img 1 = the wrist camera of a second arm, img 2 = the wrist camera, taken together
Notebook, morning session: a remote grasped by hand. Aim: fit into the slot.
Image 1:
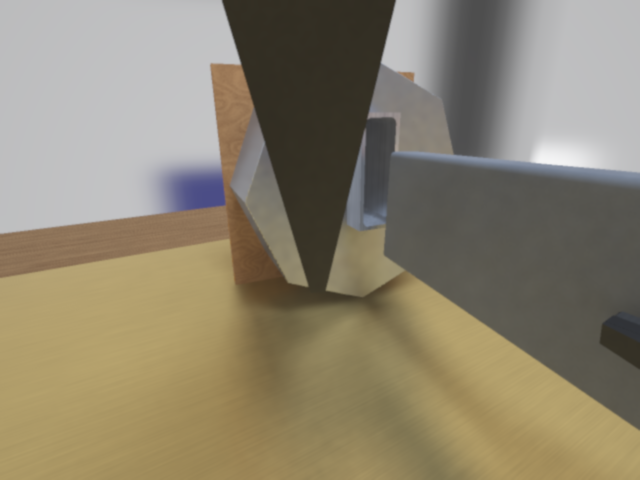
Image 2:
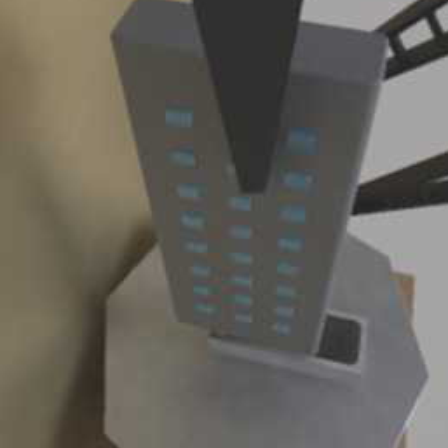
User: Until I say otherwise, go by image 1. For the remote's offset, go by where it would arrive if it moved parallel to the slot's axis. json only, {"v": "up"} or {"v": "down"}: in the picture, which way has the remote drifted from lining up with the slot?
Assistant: {"v": "down"}

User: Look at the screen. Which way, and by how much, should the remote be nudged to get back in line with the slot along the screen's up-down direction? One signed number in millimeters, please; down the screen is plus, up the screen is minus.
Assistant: -11.4 mm

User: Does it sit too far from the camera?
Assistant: Yes.

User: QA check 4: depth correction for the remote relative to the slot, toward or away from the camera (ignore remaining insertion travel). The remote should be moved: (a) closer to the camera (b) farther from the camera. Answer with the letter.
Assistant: a

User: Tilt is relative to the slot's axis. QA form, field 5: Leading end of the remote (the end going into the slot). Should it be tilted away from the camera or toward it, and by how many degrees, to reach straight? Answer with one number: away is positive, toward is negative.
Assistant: -3°

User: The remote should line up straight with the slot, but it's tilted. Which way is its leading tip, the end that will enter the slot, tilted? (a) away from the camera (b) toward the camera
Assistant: a

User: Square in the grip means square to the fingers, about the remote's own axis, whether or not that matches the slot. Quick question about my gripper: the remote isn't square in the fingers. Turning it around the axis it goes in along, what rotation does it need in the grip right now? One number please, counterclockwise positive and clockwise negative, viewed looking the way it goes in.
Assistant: 16°

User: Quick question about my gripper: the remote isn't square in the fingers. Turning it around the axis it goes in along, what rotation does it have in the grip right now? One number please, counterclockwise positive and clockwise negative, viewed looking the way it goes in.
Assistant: -16°
